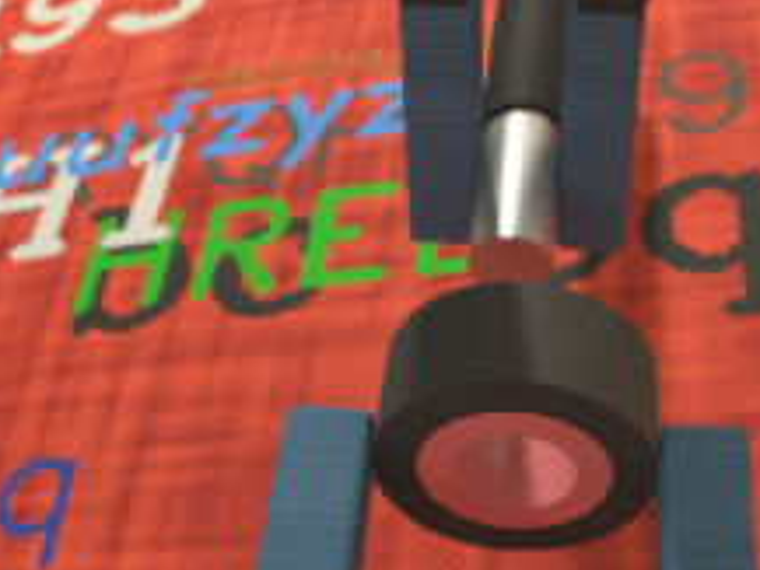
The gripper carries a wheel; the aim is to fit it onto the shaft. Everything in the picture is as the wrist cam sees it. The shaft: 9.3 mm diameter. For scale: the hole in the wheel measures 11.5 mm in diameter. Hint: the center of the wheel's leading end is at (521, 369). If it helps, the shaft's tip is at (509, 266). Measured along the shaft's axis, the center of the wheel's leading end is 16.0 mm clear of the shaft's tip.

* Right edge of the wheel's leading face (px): (656, 381)
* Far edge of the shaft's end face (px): (507, 296)
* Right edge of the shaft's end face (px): (552, 270)
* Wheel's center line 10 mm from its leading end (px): (515, 450)
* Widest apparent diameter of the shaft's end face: 86 px
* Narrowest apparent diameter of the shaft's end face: 60 px
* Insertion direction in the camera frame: [-0.01, -0.75, 0.66]
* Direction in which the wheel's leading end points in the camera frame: [-0.01, -0.75, 0.66]
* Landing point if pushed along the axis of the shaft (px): (530, 256)
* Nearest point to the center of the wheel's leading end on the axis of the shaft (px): (499, 380)
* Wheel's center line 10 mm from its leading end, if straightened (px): (515, 450)
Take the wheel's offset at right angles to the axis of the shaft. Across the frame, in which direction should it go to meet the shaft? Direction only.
left
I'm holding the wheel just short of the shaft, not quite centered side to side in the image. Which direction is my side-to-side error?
Rightward.
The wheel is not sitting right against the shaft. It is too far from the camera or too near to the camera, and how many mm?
Too near to the camera, by 1.9 mm.
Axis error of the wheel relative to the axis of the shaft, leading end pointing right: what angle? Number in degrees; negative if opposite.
0.0
